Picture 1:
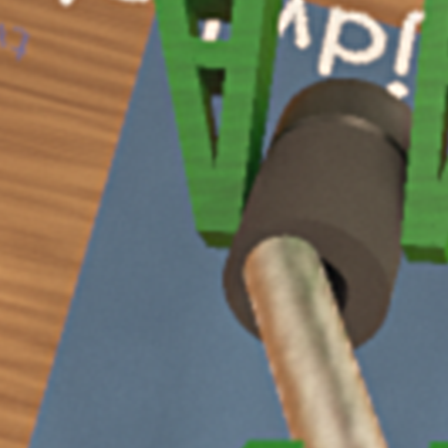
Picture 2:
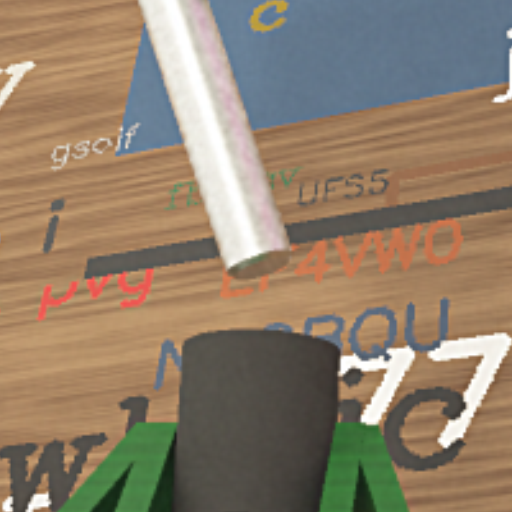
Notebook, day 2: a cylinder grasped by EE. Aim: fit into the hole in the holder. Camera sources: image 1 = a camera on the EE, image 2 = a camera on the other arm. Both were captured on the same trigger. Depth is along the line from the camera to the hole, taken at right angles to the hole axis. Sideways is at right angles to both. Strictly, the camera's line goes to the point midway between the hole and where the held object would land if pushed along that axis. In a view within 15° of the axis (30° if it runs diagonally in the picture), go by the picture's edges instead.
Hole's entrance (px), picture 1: (306, 289)
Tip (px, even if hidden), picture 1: (281, 266)
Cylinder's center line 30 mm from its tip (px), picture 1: (337, 439)
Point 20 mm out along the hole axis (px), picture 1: (268, 410)
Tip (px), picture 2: (261, 269)
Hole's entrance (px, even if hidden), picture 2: (262, 349)
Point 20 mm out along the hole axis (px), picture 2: (270, 178)
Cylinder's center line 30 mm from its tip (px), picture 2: (179, 20)
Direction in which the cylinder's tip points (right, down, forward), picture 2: [0.33, 0.92, -0.20]
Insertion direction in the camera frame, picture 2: [-0.01, 0.96, -0.28]
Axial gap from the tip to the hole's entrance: 6.9 mm
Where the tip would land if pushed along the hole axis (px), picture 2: (258, 331)
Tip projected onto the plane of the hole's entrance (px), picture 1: (294, 228)
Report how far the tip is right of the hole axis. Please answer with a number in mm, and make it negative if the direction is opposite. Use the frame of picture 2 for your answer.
-0.5
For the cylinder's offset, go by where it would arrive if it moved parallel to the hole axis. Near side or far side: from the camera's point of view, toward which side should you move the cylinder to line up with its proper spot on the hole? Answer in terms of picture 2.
Far side
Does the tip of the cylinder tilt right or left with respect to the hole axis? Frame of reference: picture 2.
Right
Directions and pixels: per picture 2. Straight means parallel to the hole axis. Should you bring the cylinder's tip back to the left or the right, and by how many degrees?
The left, 20°
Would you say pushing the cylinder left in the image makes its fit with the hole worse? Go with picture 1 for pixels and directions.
Yes
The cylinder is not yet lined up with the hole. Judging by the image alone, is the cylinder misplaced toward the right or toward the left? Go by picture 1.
Toward the left
